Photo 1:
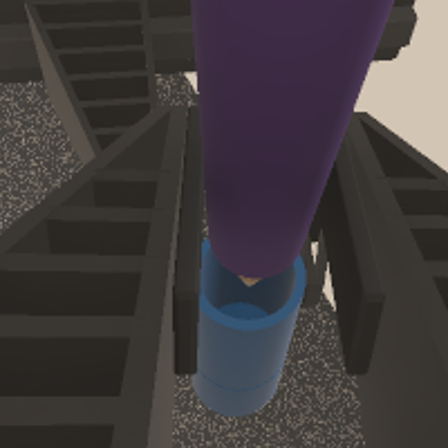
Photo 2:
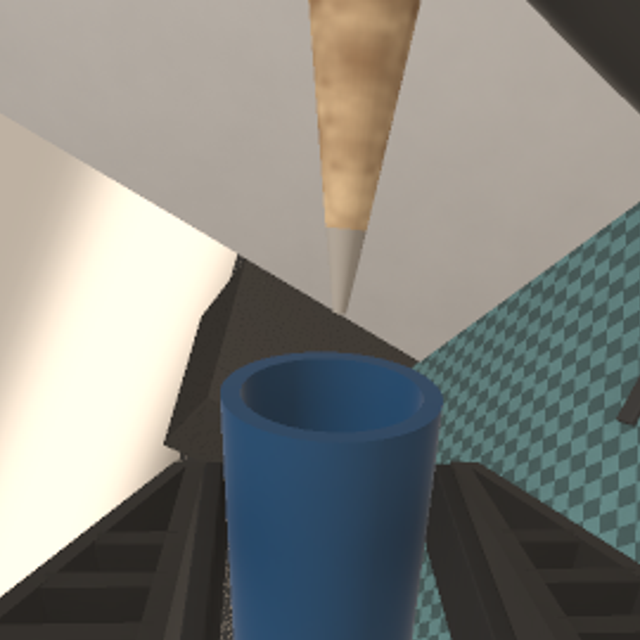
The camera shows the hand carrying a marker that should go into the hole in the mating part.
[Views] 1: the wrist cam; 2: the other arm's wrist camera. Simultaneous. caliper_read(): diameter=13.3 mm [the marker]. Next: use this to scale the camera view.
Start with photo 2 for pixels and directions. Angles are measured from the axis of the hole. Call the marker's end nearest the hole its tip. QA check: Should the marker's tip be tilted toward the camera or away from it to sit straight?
The tip should be tilted 13° away from the camera.

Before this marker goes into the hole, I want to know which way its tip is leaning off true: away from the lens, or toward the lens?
Toward the lens

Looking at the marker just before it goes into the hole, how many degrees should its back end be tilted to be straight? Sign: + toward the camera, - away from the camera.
+13°

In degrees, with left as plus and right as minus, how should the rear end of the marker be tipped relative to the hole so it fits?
+2°

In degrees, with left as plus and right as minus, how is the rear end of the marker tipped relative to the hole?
-2°

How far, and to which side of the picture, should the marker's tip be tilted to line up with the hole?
2° to the right

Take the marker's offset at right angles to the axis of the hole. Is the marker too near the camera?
No

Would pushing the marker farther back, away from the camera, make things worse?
Yes

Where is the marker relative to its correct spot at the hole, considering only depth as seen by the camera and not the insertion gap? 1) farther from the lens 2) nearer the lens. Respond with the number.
1
